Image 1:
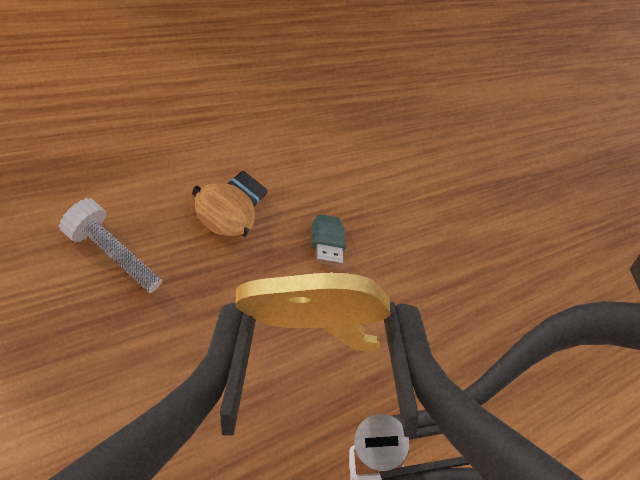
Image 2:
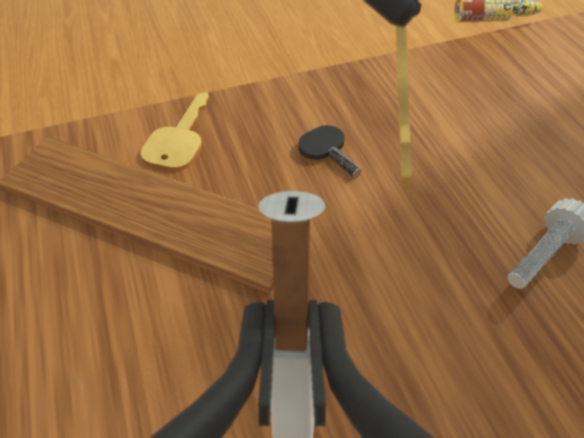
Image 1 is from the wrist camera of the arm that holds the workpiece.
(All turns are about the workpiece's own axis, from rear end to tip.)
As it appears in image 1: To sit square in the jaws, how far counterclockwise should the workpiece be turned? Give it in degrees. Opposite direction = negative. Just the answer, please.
0
